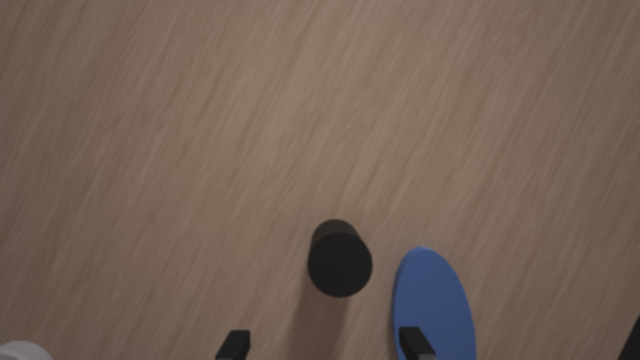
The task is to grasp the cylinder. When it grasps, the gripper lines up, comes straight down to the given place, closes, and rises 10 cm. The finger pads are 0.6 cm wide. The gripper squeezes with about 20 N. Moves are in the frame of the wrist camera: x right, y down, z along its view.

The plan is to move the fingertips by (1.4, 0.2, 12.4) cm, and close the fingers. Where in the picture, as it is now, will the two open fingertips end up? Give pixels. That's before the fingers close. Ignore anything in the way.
(300, 262) and (374, 260)

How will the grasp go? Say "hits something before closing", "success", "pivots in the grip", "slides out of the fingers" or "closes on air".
success
